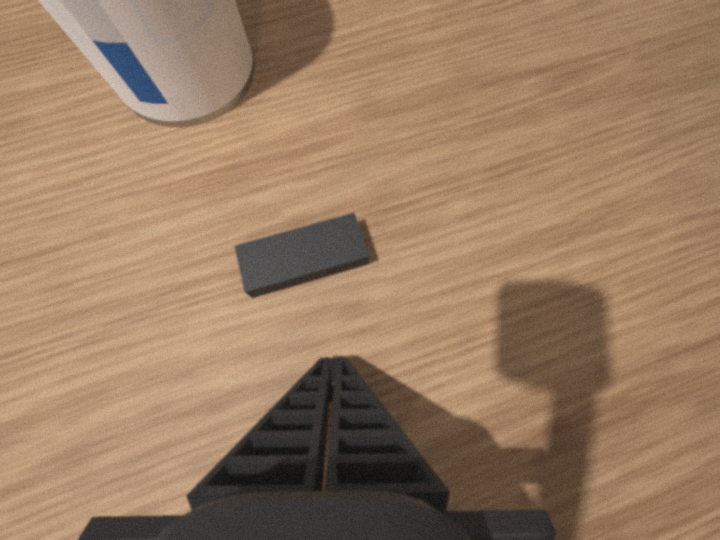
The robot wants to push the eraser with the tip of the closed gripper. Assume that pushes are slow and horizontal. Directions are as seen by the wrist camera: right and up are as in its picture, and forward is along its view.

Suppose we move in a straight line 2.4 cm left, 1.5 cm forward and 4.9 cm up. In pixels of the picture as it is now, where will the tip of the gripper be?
(283, 247)

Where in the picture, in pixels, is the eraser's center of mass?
(303, 255)

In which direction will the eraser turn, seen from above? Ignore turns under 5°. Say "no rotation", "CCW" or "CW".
CW
